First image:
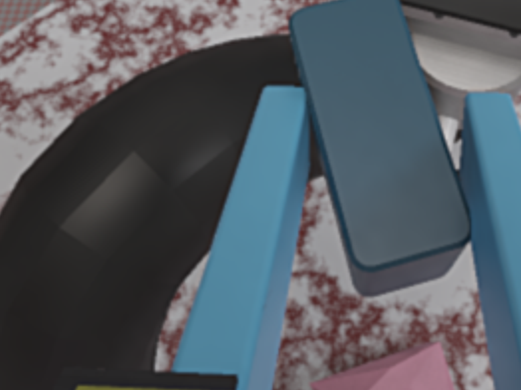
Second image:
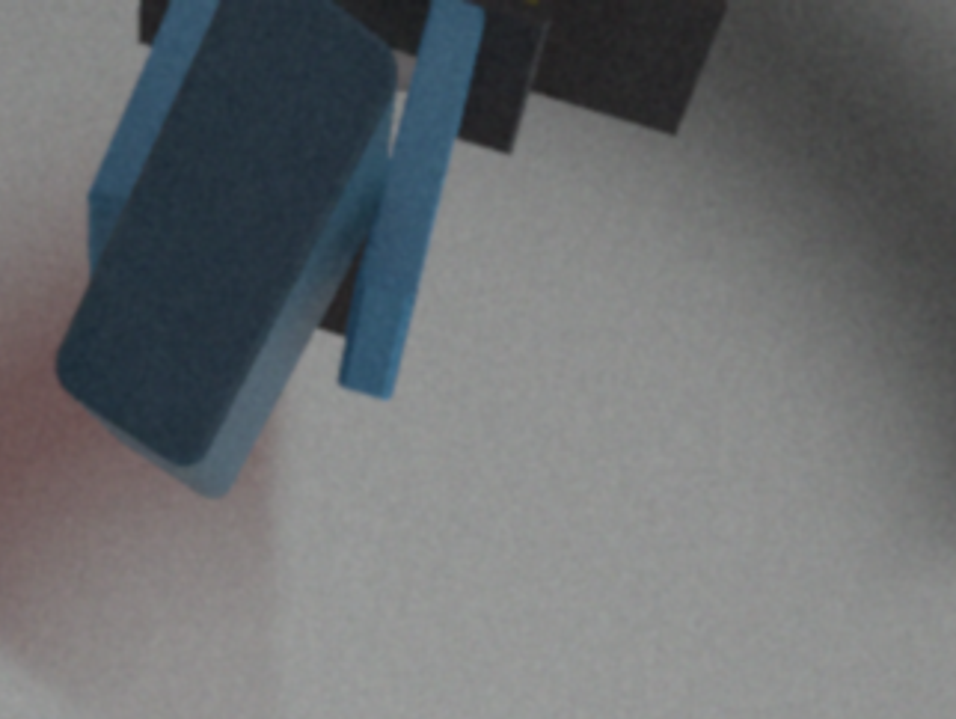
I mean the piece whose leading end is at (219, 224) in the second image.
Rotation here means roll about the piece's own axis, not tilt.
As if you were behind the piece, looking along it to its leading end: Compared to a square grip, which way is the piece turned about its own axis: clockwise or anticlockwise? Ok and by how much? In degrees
anticlockwise, 17°
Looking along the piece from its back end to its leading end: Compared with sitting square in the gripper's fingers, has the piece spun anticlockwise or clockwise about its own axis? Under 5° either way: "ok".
anticlockwise
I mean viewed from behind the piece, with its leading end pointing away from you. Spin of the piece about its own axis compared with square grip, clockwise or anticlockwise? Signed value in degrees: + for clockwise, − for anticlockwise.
-17
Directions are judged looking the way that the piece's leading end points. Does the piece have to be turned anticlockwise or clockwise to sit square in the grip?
clockwise
